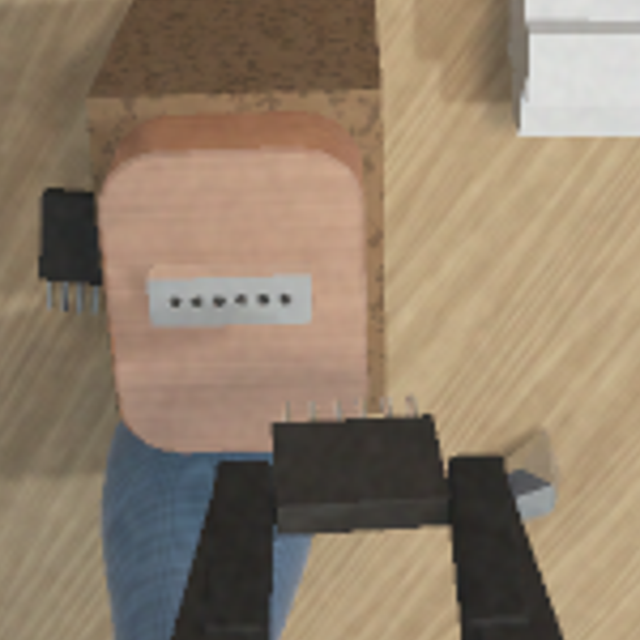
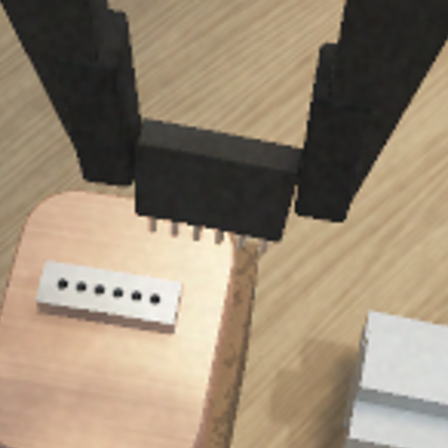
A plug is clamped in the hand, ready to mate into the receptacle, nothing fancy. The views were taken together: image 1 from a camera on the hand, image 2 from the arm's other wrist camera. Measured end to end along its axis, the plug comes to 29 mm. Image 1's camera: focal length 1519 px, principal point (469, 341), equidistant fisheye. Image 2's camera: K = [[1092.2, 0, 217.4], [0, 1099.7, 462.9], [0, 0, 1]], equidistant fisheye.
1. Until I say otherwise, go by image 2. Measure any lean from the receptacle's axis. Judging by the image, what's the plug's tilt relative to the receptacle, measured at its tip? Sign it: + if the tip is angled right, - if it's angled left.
-2.8°
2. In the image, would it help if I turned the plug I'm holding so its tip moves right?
Yes
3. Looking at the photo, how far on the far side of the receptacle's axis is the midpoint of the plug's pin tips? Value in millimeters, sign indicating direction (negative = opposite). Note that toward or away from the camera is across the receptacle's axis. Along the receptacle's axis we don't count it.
-6.5
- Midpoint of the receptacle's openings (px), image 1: (229, 301)
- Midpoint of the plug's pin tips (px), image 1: (348, 402)
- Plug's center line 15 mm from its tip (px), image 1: (356, 459)
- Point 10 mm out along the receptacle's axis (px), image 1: (225, 330)
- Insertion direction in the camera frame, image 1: [-0.08, -0.47, 0.88]
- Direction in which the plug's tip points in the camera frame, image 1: [-0.13, -0.47, 0.87]
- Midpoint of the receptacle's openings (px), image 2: (108, 291)
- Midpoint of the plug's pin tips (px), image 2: (207, 239)
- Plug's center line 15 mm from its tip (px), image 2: (213, 193)
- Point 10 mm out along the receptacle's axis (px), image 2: (104, 267)
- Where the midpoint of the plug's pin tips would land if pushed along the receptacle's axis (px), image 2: (205, 316)
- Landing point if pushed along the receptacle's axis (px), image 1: (346, 307)
